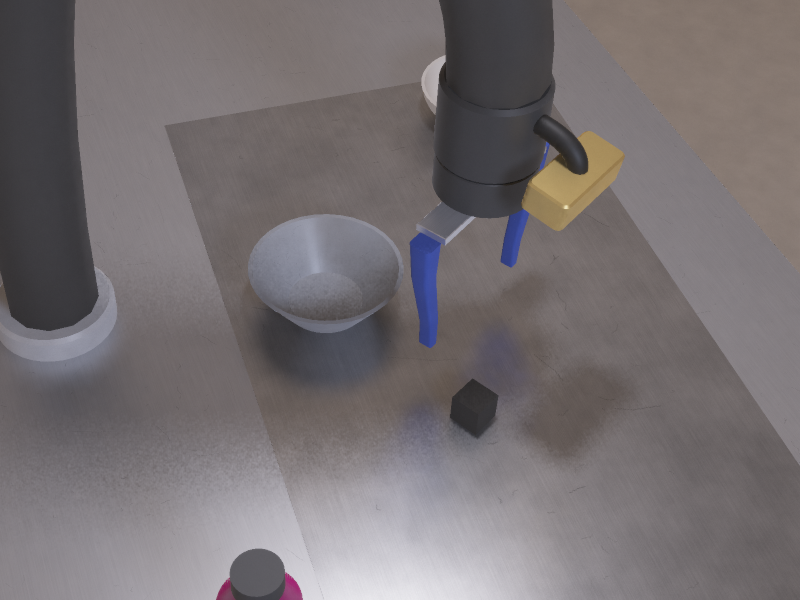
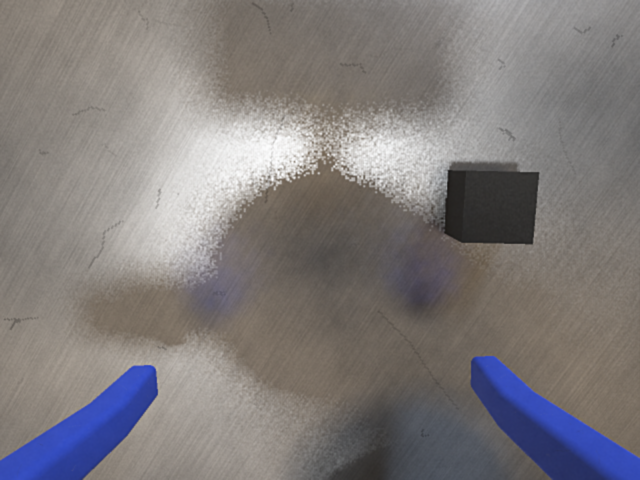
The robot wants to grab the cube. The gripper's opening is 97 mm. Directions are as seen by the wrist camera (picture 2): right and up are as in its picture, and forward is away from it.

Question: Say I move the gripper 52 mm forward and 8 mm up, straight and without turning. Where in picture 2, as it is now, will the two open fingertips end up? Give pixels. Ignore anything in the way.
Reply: [199, 327] and [433, 320]

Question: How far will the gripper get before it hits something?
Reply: About 38 mm

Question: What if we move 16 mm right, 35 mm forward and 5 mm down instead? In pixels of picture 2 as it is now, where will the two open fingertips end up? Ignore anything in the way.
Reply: [230, 368] and [485, 361]
